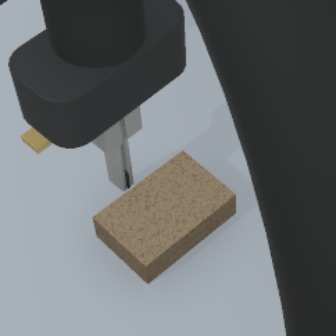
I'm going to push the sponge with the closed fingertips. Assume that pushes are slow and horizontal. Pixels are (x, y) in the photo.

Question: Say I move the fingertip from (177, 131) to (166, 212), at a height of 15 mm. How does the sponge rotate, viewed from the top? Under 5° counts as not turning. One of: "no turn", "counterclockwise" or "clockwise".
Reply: clockwise
